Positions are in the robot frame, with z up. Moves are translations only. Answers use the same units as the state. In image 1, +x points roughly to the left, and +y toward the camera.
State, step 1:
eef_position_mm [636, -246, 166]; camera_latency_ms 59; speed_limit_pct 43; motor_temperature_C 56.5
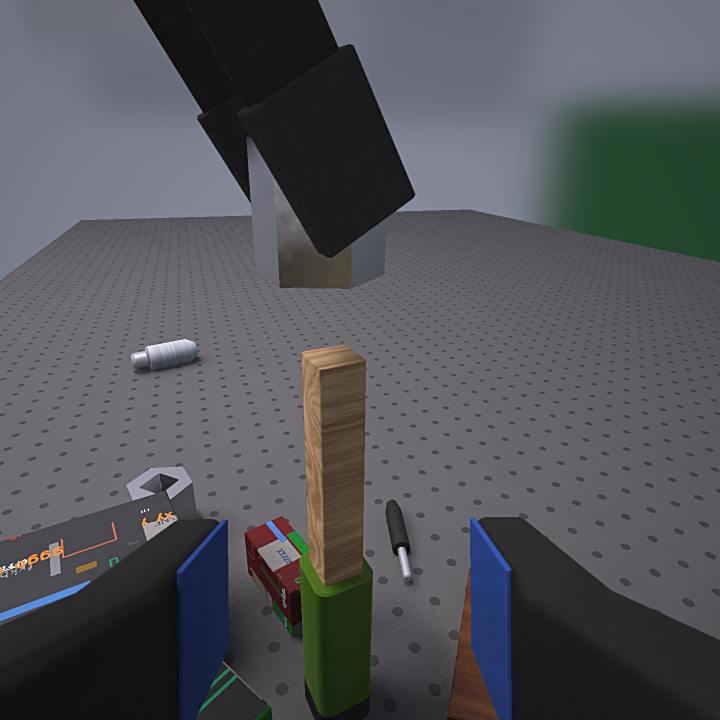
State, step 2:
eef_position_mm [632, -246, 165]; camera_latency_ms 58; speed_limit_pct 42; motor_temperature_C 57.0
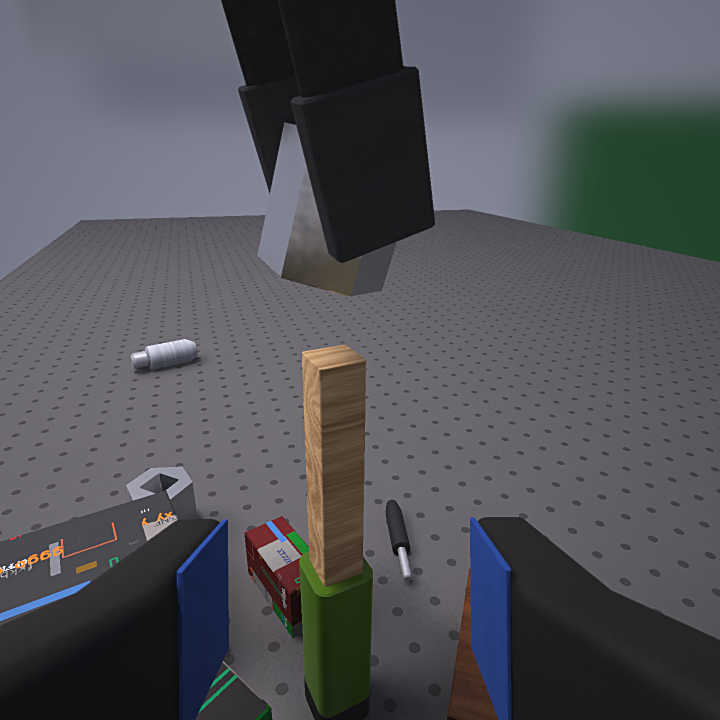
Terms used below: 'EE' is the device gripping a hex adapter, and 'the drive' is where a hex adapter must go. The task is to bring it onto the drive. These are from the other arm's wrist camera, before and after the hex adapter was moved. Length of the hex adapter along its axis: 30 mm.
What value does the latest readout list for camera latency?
58 ms
